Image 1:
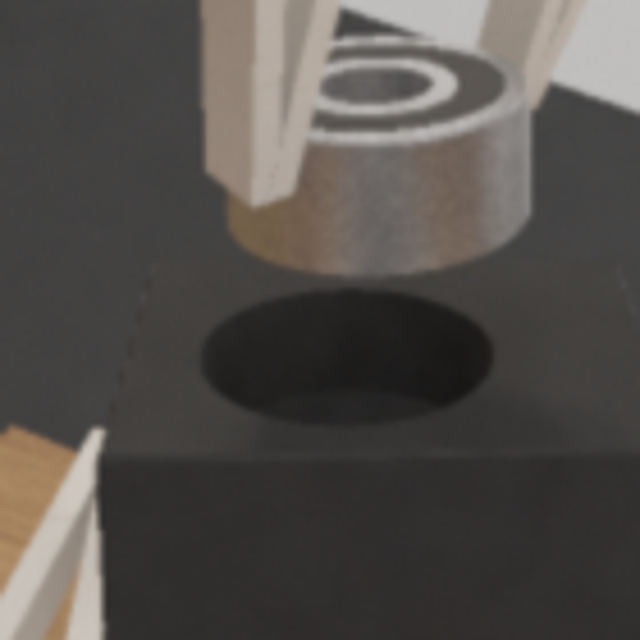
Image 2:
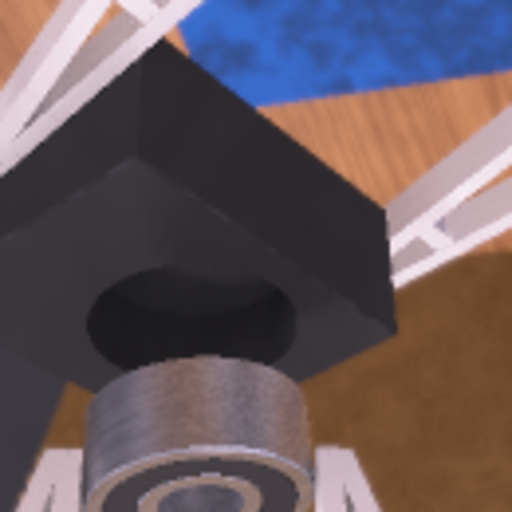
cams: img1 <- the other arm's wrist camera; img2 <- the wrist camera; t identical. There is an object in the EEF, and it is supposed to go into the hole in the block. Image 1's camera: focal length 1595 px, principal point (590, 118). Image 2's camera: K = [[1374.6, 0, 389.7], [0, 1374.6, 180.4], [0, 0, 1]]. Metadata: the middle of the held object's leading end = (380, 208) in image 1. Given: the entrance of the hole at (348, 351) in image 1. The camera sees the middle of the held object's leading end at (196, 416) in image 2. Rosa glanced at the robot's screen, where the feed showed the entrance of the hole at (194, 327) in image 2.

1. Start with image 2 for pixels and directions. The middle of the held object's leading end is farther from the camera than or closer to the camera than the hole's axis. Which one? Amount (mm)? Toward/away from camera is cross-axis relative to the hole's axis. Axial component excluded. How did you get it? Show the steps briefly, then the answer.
Image 2: leading end at (196, 416), hole at (194, 327)
Image 1: leading end at (380, 208), hole at (348, 351)
Let g be the gap along the axis, d the offset away from image 2's camera, and s the offset to the right in image 2
s ≈ 0.5 mm
In image 2 it looks 10.5 mm out along the axis: 0.82 g + 0.57 d = 10.5
In image 1 it looks 2.6 mm across the axis (right is positive): -0.72 d - 0.7 s = 2.6
Solving: g = 15.7 mm, d = -4.1 mm
Final answer: closer, 4.1 mm
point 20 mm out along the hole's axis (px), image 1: (350, 147)
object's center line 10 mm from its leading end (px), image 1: (376, 100)
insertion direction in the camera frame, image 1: [-0.06, 0.94, 0.33]
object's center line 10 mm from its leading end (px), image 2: (200, 494)
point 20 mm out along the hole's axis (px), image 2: (191, 467)
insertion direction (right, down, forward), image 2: [-0.08, -0.76, 0.65]
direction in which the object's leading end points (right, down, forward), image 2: [-0.13, -0.77, 0.63]
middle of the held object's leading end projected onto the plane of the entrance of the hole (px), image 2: (198, 308)
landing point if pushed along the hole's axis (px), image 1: (377, 368)
